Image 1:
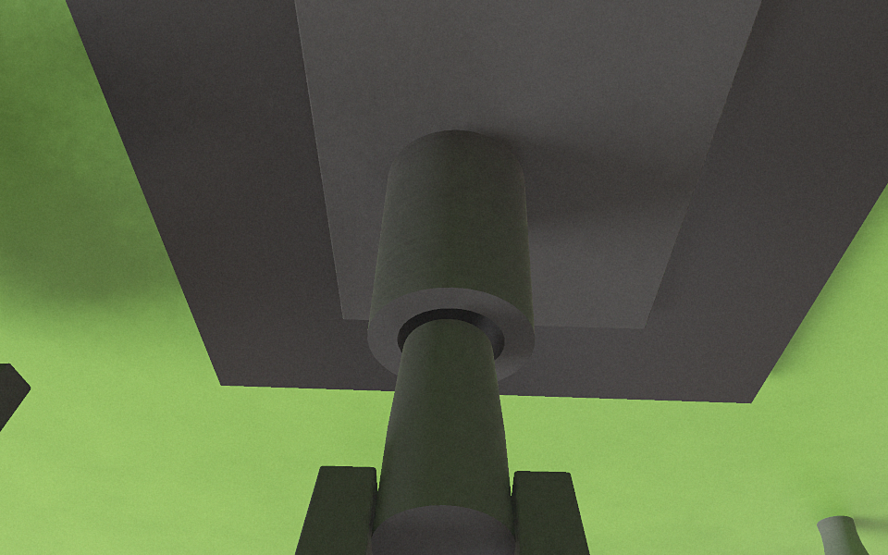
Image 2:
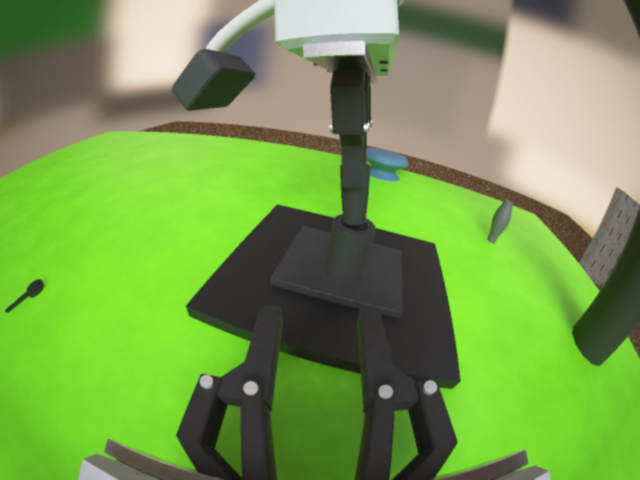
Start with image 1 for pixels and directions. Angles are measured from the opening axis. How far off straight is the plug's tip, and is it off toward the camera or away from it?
11°, away from the camera

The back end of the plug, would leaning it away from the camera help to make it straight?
Yes

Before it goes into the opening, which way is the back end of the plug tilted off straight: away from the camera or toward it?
The back end is tilted 11° toward the camera.

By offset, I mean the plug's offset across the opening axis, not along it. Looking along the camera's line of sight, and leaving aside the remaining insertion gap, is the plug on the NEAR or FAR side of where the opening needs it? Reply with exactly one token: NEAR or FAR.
NEAR

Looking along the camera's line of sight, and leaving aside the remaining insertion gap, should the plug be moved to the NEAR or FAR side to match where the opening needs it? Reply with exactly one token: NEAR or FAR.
FAR
